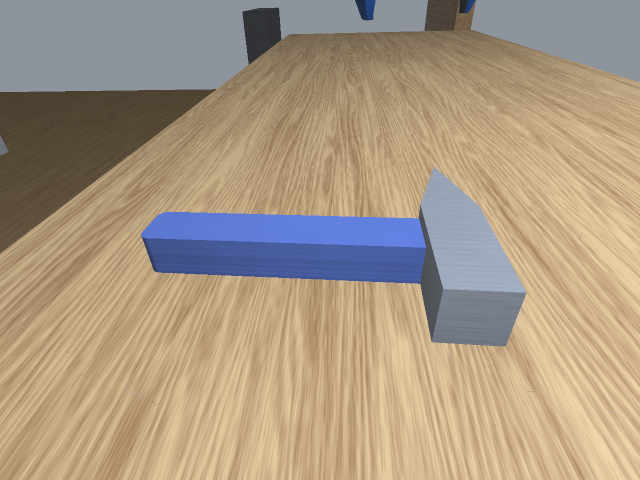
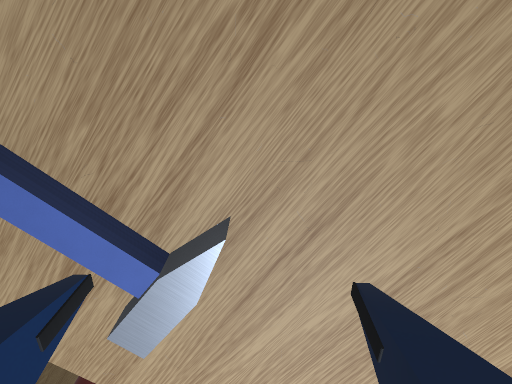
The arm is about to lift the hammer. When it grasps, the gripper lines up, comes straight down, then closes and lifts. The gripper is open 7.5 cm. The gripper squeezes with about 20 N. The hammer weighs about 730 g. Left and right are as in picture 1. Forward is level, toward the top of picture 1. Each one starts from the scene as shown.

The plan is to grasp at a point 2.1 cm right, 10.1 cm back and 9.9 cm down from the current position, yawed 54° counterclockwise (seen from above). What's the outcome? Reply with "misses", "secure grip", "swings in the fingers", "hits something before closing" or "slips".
hits something before closing

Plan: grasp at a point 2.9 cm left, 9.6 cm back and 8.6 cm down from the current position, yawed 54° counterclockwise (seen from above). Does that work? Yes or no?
No

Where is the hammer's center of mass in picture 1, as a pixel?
[438, 249]
